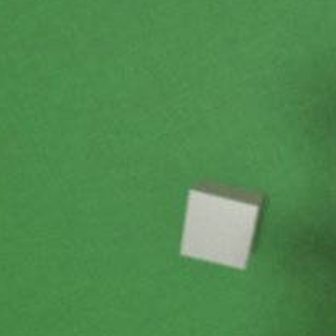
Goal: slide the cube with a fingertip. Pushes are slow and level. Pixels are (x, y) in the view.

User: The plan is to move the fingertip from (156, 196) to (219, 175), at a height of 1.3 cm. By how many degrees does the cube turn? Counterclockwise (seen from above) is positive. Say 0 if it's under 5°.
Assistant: -48
